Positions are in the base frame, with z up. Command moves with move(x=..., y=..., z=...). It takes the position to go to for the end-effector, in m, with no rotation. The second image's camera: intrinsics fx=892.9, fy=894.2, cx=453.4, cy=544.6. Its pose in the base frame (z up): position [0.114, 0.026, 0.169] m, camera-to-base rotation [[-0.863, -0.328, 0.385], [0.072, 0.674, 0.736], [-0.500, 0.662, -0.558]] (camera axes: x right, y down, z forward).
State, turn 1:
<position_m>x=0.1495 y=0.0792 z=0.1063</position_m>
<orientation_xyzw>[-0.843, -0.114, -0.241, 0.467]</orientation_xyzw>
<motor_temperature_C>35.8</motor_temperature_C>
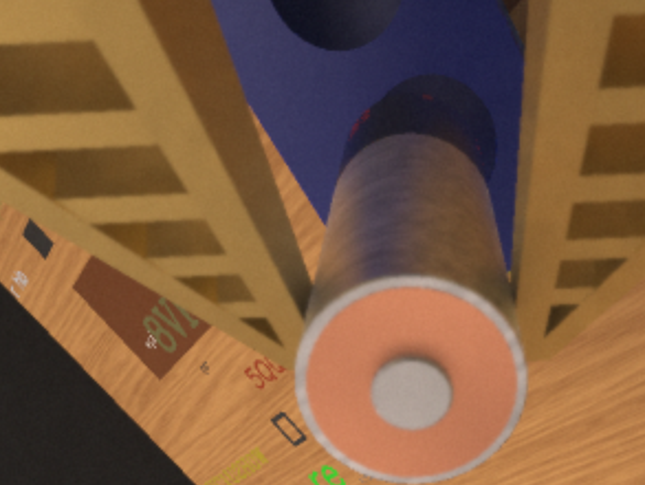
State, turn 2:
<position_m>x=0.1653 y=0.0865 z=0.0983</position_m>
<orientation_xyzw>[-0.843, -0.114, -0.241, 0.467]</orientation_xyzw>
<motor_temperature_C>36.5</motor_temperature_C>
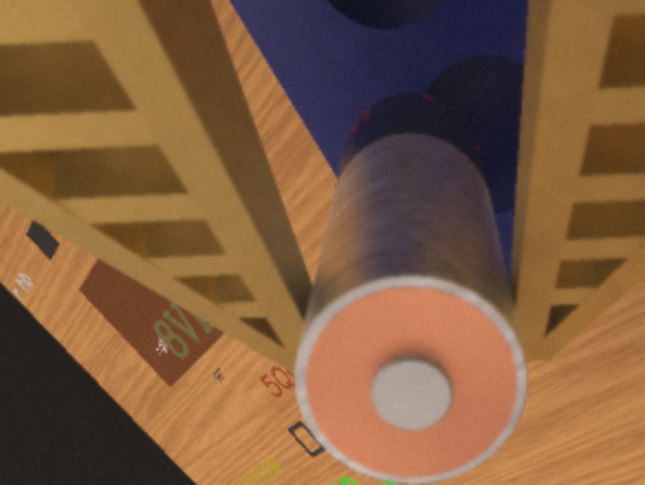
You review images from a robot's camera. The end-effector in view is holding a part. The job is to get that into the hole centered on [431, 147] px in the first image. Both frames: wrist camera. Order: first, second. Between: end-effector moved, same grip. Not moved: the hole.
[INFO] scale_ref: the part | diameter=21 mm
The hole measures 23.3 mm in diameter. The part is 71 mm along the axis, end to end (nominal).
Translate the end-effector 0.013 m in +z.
move(x=0.1653, y=0.0865, z=0.1113)
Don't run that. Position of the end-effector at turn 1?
x=0.1495 y=0.0792 z=0.1063
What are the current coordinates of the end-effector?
x=0.1653 y=0.0865 z=0.0983
